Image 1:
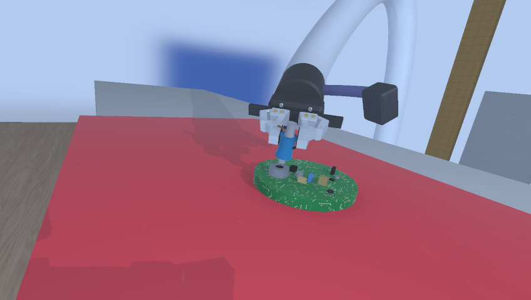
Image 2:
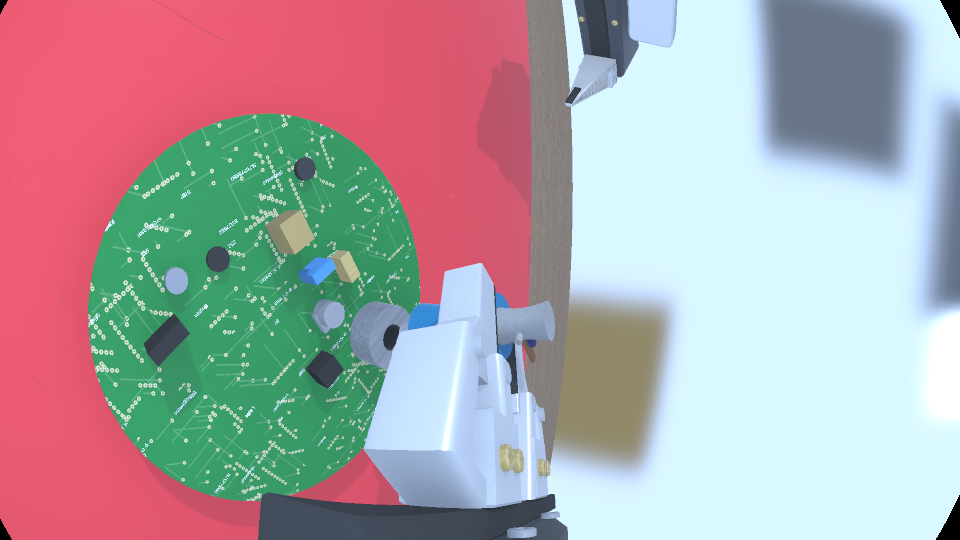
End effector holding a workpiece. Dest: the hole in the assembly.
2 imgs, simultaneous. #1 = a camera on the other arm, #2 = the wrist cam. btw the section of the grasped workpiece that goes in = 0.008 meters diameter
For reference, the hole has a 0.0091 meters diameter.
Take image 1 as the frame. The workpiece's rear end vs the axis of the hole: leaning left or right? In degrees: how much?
6 degrees right
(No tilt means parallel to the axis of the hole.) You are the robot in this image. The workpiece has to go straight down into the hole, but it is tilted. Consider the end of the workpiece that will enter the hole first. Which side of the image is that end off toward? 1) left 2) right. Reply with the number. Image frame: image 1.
1
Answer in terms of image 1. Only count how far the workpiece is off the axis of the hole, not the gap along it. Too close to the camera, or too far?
Too close.
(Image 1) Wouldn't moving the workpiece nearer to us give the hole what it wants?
No
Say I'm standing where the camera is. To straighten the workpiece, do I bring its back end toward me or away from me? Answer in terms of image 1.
Away
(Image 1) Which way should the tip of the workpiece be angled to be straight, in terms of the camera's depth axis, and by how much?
Toward the camera, 13°
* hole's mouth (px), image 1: (279, 166)
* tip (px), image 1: (281, 162)
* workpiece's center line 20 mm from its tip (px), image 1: (286, 146)
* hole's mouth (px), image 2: (392, 337)
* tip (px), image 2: (406, 334)
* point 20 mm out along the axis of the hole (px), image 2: (441, 350)
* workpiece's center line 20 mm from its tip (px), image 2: (459, 330)
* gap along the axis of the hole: 6.3 mm
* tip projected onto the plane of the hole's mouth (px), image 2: (391, 330)
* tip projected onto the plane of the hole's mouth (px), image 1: (280, 167)
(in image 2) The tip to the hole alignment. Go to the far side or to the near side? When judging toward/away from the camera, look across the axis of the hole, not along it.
far side
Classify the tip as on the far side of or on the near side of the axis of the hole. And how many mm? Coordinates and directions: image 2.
1.2 mm to the near side
